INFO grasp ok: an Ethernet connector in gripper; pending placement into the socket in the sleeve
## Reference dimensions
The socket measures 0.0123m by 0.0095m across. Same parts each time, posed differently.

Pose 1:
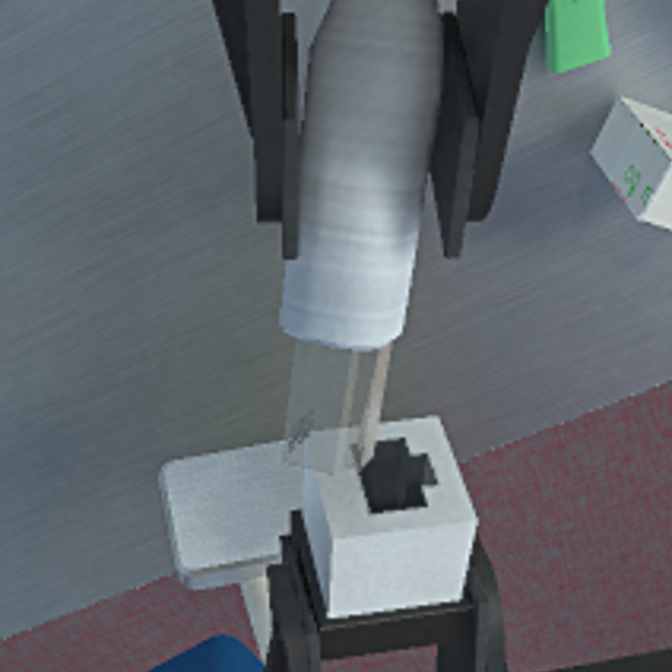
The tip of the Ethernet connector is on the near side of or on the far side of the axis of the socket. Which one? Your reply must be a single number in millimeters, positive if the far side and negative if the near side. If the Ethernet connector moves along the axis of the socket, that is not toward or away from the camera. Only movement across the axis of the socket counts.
-1.8
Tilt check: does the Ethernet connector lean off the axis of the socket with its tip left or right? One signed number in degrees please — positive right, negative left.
-4
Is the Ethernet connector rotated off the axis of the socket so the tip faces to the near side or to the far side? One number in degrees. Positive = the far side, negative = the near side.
-24
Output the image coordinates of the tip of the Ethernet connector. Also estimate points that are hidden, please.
[323, 454]
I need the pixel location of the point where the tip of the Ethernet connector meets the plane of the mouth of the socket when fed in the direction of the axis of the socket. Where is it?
[322, 481]

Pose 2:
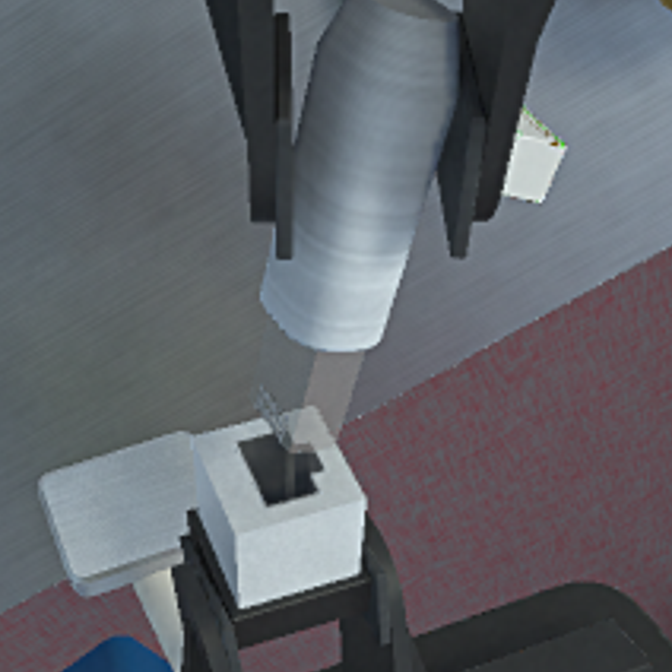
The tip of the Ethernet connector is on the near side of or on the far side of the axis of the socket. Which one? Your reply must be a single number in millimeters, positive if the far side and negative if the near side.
-0.1
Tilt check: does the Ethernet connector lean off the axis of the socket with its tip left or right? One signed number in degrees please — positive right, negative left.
-13
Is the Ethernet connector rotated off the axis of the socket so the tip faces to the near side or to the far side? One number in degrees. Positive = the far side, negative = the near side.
-10
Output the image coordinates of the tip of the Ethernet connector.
[290, 425]
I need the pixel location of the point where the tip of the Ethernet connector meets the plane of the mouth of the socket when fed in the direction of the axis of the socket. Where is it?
[289, 467]

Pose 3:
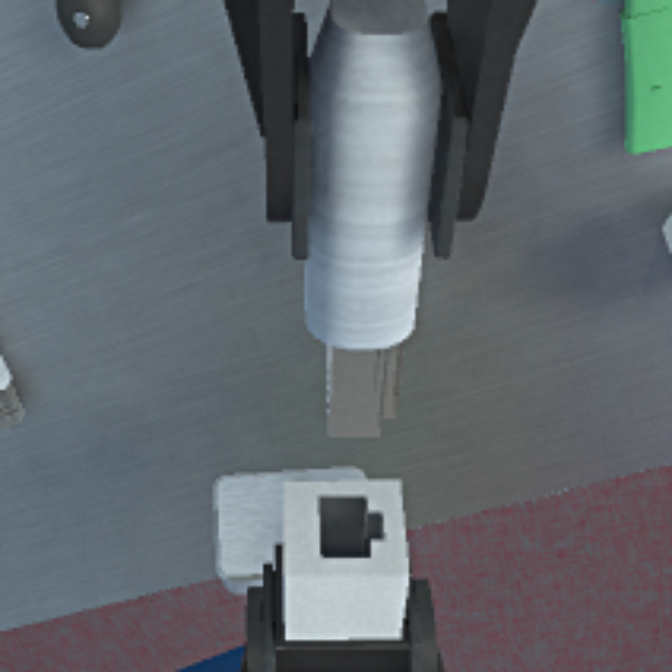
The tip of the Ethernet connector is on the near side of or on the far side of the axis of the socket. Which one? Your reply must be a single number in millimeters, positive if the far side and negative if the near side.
0.0
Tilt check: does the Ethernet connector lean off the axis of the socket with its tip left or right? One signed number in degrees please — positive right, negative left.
0
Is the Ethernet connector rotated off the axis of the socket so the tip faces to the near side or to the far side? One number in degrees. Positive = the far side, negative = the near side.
0
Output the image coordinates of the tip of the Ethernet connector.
[352, 407]
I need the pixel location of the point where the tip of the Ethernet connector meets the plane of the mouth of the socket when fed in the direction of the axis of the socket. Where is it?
[344, 526]

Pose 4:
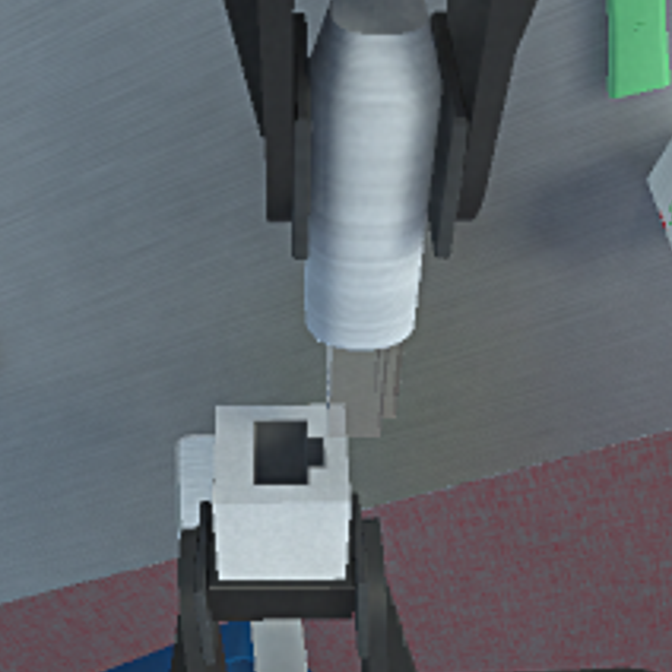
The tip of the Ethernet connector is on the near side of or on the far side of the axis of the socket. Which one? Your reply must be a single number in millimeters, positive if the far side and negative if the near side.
1.6
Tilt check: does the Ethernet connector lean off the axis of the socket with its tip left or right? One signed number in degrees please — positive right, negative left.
0
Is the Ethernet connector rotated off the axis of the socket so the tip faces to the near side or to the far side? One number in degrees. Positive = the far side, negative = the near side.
0
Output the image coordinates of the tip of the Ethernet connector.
[352, 407]
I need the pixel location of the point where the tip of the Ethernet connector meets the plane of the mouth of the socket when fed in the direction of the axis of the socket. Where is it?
[349, 445]

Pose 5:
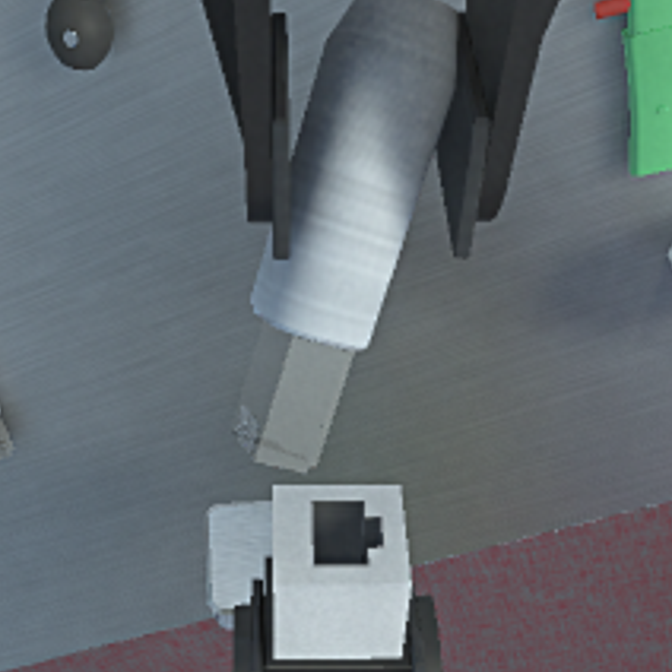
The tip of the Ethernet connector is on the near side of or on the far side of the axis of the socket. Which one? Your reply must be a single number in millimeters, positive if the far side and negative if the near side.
-4.9
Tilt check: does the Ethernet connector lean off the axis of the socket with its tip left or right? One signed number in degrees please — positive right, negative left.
-17
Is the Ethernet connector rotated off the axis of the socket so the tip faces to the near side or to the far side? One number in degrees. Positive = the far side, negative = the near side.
-27
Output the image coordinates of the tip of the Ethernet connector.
[267, 452]
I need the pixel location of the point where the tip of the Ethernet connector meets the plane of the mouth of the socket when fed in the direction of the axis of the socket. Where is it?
[269, 558]

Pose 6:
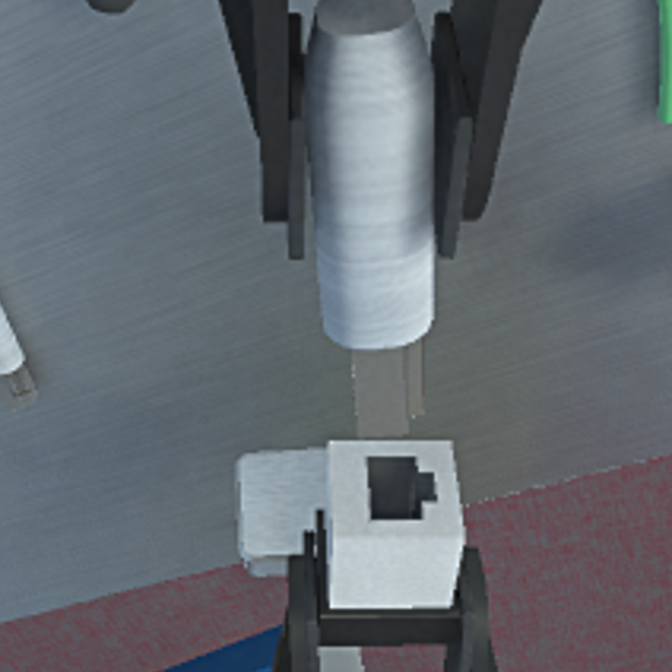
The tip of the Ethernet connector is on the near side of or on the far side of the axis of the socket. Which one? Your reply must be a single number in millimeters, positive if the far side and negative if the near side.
0.2
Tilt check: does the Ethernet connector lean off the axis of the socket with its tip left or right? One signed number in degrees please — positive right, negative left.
6
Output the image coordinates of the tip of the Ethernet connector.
[380, 406]
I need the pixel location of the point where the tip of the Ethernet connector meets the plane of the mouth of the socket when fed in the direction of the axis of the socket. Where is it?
[373, 484]

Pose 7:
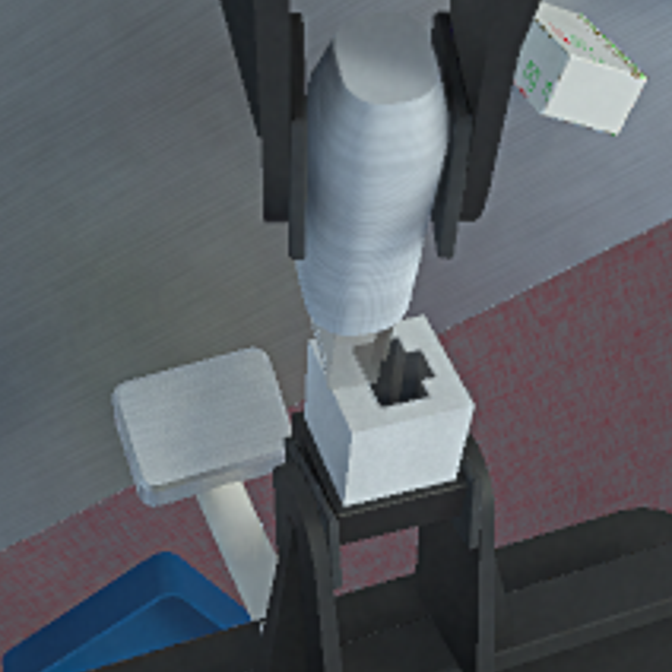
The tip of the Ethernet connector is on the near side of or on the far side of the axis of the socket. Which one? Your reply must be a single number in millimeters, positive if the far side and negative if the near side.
-3.4
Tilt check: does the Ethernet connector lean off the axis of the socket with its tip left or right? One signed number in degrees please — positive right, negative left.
-2
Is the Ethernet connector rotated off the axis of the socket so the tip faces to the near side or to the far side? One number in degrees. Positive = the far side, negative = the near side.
15
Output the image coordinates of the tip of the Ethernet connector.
[342, 350]
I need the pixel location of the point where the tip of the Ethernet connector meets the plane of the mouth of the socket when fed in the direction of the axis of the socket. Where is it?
[339, 383]

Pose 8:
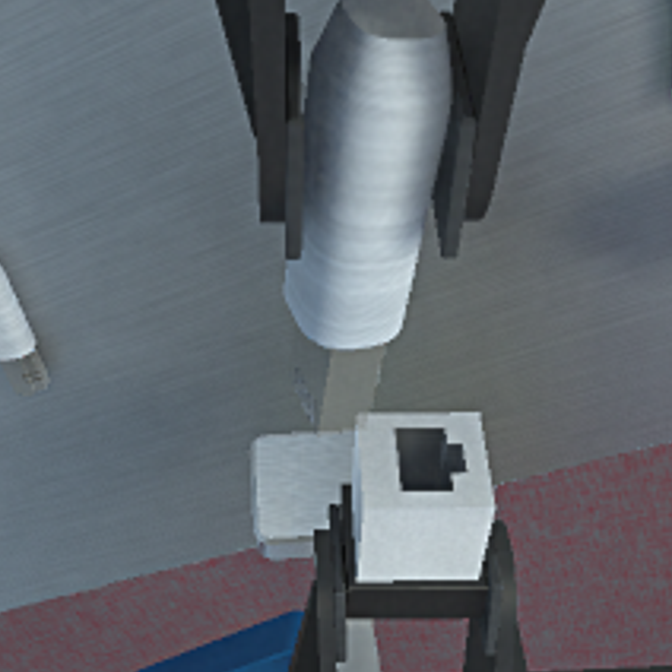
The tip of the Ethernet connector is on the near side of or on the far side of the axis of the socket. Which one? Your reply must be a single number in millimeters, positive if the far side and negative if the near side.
-3.5
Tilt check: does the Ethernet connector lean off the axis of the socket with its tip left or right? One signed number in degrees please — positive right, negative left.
-6
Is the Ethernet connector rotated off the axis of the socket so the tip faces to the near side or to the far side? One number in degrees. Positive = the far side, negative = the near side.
0
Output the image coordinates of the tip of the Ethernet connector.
[326, 403]
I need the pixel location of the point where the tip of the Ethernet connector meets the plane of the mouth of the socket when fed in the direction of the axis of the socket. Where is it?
[323, 468]
